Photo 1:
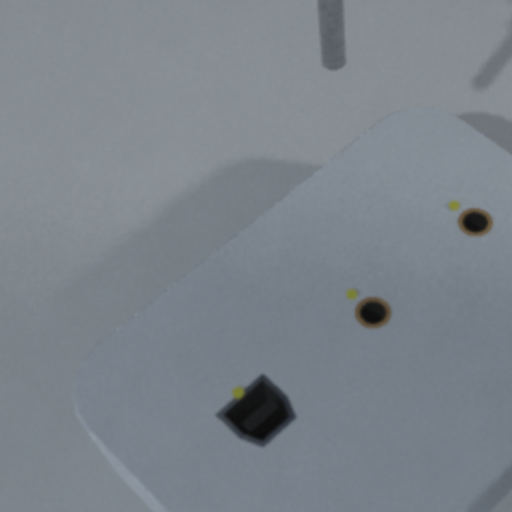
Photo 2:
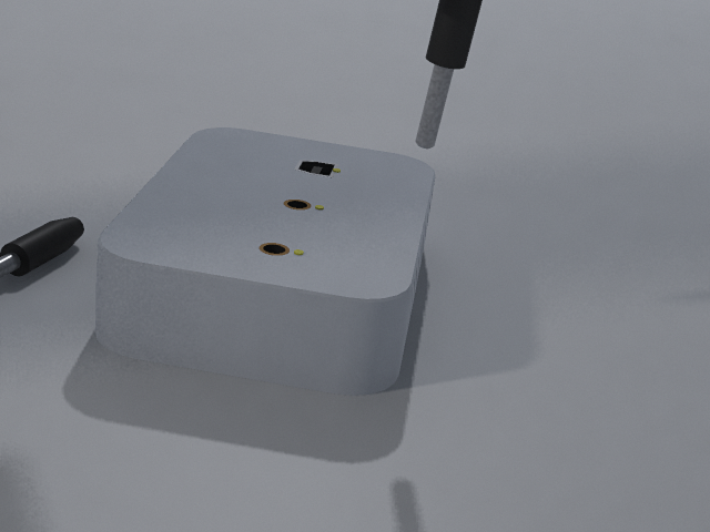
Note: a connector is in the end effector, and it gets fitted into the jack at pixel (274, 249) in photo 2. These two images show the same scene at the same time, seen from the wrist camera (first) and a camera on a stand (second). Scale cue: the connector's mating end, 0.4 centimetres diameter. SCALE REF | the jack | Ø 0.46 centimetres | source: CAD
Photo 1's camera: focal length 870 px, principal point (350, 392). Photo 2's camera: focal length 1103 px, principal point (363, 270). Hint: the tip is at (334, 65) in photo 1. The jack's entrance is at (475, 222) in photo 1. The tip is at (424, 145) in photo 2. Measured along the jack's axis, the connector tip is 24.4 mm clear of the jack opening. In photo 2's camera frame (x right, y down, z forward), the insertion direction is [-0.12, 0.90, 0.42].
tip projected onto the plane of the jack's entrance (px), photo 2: (407, 255)

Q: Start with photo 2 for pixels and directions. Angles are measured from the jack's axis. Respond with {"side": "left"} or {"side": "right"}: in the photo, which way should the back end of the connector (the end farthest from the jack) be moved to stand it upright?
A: {"side": "left"}

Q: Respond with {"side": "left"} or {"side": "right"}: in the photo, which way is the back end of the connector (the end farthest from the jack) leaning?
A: {"side": "right"}
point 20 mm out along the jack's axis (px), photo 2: (283, 157)

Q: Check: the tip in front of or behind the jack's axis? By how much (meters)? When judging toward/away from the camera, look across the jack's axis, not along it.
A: behind, 0.0055 m

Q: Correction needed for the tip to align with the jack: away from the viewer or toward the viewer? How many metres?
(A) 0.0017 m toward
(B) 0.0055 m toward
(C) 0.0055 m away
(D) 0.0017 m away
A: B
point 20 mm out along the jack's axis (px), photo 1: (489, 146)
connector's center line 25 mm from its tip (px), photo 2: (454, 26)

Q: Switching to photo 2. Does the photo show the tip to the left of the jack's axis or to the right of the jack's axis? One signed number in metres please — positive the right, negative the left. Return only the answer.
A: 0.0276

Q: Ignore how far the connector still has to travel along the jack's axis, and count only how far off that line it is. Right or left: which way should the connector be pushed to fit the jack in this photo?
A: It should be pushed to the left.
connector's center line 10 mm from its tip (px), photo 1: (330, 9)
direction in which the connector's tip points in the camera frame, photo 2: [-0.20, 0.86, 0.48]
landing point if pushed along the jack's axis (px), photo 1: (338, 165)

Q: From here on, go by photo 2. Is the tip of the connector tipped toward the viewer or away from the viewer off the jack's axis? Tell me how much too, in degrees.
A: away, 4.2°

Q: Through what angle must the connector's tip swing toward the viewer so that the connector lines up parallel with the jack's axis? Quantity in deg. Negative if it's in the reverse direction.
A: 4.2

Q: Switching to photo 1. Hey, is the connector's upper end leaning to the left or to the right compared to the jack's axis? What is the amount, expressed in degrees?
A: left, 1.4°
